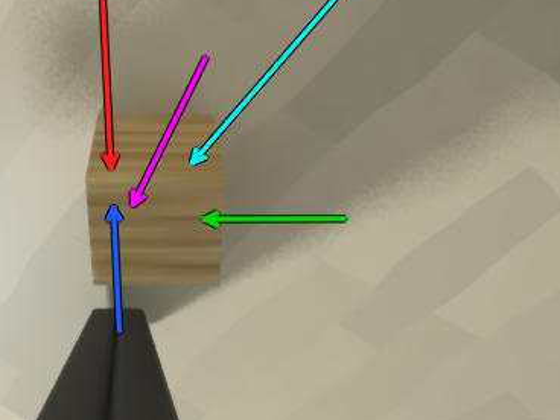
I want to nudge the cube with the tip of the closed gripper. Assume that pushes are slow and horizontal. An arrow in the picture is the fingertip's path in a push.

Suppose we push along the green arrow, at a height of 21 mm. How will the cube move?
It slides along with almost no turn.

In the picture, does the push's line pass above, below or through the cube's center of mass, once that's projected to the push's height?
Through it

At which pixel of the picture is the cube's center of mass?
(155, 195)

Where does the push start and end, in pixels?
From (344, 218) to (204, 219)
